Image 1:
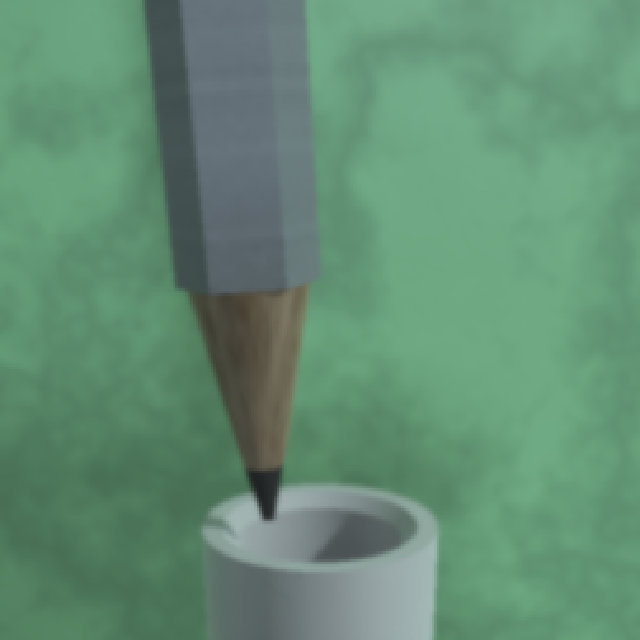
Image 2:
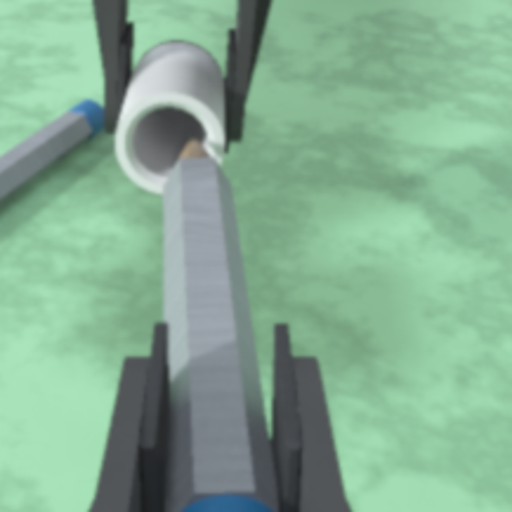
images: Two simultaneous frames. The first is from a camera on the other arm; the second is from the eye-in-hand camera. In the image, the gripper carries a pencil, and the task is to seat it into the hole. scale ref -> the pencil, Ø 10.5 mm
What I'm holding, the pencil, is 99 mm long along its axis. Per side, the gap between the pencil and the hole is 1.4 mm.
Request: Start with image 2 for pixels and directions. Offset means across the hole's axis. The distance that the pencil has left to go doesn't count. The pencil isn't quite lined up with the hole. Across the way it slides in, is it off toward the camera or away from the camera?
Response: toward
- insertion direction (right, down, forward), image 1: [0.00, 0.91, 0.42]
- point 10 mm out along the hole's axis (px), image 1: (319, 402)
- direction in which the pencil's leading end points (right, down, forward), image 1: [0.06, 0.92, 0.39]
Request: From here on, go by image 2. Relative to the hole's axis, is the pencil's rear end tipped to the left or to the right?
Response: right
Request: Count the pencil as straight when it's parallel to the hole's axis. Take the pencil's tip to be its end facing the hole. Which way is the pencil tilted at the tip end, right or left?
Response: Left
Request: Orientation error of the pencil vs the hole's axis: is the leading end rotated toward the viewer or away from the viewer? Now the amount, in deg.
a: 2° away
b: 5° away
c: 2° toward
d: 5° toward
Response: c
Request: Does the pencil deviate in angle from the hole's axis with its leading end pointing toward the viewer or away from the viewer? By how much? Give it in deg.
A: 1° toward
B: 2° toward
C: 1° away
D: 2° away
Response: B
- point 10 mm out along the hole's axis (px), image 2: (166, 167)
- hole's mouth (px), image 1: (319, 523)
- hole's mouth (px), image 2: (170, 145)
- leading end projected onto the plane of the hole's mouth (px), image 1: (268, 532)
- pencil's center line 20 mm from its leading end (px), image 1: (246, 254)
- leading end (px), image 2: (193, 138)
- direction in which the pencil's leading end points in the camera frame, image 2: [-0.07, -0.46, 0.88]
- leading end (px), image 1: (268, 519)
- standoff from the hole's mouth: 1 mm
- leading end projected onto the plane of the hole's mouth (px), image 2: (194, 136)
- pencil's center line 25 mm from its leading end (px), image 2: (198, 205)
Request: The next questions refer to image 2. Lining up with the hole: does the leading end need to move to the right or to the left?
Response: left
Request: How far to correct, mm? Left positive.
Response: 4 mm
